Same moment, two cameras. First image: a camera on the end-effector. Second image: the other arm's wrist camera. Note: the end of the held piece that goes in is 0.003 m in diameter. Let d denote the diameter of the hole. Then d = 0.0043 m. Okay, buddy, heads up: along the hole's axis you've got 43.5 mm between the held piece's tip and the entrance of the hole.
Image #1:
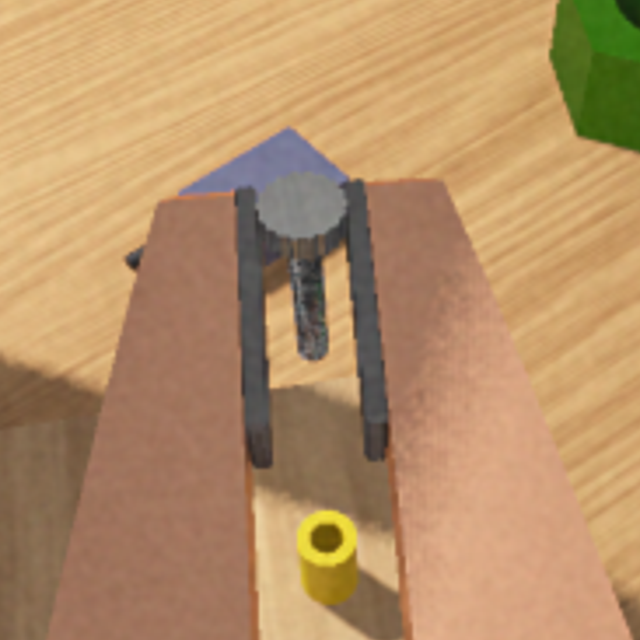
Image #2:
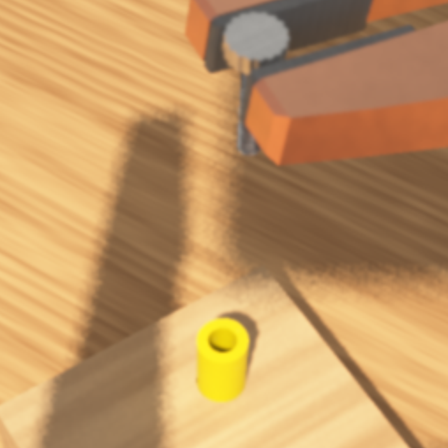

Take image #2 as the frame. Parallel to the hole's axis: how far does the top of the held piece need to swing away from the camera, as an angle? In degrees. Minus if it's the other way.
0.2
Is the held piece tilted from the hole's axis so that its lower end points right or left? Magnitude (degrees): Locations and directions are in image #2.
left, 0.5°
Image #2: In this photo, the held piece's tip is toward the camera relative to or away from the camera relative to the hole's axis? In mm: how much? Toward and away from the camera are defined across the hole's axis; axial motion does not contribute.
away, 1 mm
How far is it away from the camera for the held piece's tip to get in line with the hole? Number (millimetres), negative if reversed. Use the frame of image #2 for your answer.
-1
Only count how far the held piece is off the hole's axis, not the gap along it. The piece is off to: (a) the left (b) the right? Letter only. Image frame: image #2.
b
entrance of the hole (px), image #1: [326, 537]
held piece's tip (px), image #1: [313, 349]
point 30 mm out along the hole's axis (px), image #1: [317, 405]
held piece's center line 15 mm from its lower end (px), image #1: [304, 243]
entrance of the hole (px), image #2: [222, 340]
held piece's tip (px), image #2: [249, 146]
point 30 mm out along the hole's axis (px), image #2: [226, 219]
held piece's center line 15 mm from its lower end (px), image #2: [254, 64]
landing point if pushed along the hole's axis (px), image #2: [239, 333]
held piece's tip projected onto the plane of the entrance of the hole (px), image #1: [327, 557]
